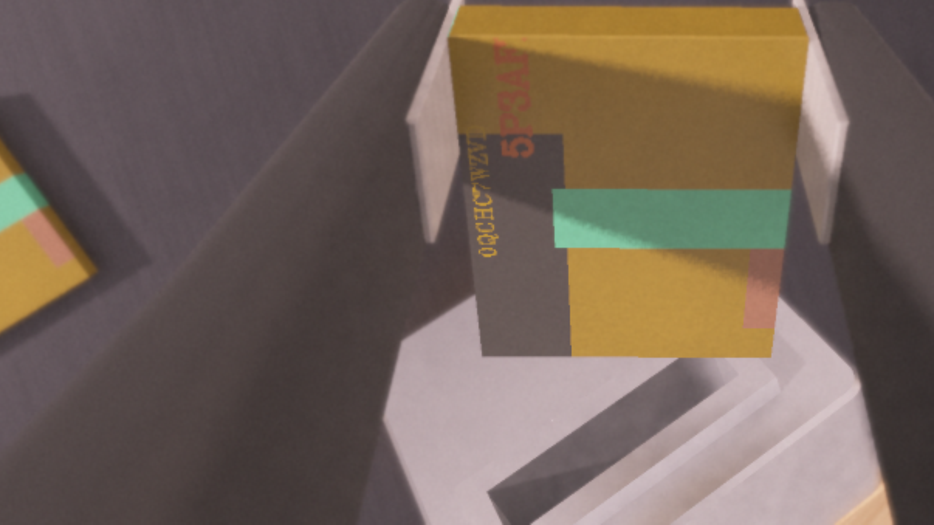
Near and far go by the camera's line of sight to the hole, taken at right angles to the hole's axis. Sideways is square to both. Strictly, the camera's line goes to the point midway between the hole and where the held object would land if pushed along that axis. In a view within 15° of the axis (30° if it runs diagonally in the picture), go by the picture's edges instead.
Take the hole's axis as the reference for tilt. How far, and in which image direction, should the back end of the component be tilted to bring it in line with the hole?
18° to the left
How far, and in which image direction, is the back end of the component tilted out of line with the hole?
18° to the right
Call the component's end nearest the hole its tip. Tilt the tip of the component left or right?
Right
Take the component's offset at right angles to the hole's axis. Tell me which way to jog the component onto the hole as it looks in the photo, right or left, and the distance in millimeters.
Left, 6.7 millimeters
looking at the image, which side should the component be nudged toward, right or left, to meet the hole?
left
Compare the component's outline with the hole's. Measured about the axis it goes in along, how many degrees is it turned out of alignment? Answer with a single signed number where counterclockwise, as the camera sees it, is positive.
-29 degrees
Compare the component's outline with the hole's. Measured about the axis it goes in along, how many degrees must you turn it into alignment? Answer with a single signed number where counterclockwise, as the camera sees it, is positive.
+29 degrees
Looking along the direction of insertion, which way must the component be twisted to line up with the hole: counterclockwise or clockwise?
counterclockwise
